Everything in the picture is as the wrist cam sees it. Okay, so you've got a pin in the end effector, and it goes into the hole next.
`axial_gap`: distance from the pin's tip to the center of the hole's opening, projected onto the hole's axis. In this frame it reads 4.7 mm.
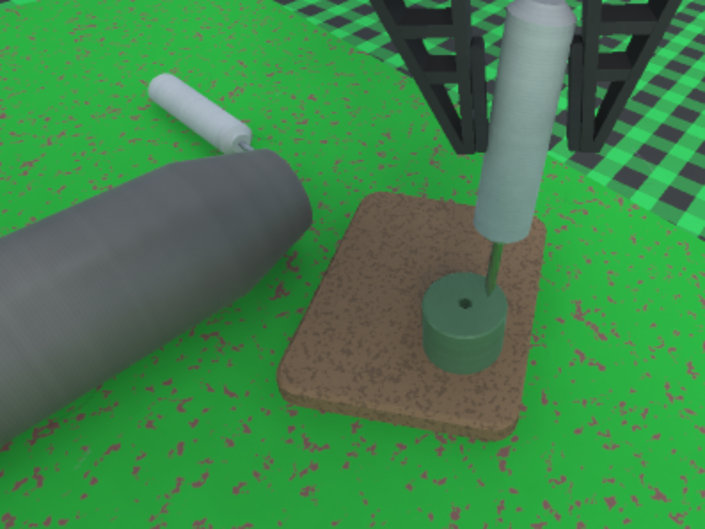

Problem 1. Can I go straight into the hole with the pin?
No. Swing the pin's tail end 4 degrees left and 6 degrees to the near side, pivoting on its lower end. Shift the pin 4.0 mm left and 2.3 mm to the far side. Then guide it straight in.
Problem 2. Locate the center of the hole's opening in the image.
(465, 302)
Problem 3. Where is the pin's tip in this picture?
(487, 297)
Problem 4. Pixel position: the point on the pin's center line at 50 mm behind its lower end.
(539, 26)
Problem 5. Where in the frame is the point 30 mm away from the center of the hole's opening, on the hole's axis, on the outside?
(472, 176)
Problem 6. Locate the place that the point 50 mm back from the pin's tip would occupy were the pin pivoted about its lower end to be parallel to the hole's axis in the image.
(512, 39)
